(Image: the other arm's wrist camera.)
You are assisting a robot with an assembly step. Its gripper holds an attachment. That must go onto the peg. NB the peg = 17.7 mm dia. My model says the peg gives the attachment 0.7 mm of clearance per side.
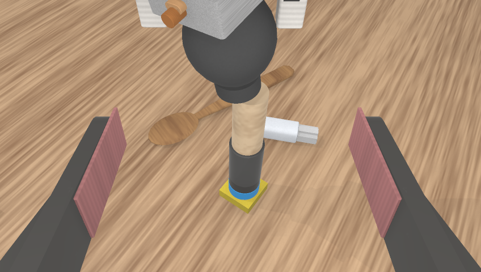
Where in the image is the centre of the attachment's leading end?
(238, 86)
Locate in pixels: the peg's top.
(250, 91)
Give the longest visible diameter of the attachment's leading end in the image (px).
46 px
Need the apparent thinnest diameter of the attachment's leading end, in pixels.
33 px
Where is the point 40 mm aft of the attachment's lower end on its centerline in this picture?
(226, 16)
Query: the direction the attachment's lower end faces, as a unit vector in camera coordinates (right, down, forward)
[0.12, 0.57, 0.82]
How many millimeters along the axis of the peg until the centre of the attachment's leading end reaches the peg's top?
3 mm
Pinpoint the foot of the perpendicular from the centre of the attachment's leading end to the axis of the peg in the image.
(251, 87)
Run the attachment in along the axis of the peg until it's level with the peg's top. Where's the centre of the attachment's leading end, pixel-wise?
(238, 90)
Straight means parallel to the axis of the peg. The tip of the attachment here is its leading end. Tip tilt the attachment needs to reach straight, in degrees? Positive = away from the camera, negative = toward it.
-3°
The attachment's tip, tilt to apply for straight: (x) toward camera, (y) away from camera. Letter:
x
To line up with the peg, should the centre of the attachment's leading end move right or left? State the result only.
Right
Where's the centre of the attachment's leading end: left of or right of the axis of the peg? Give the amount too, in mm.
Left, 6 mm
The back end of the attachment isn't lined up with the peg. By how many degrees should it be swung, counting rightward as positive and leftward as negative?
+8°
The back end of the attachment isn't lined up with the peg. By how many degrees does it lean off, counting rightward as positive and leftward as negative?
-8°
